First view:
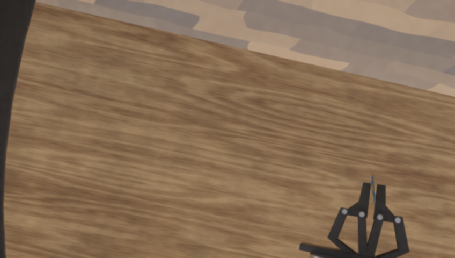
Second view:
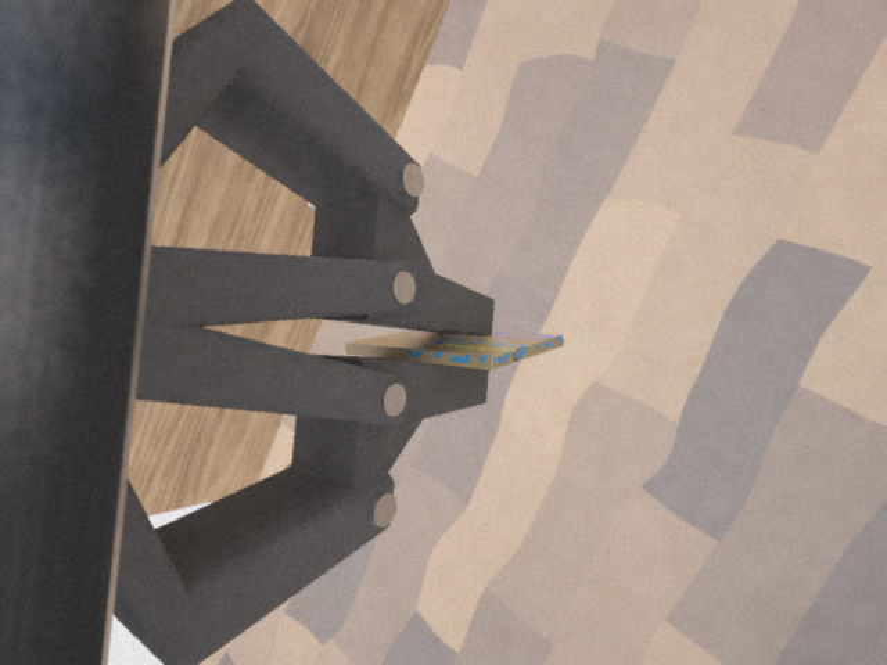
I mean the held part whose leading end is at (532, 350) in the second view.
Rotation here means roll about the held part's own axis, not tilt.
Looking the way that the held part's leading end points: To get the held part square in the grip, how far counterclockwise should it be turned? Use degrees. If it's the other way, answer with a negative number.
11
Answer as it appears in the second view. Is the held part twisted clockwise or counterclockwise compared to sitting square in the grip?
Counterclockwise
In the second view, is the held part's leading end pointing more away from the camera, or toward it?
Toward
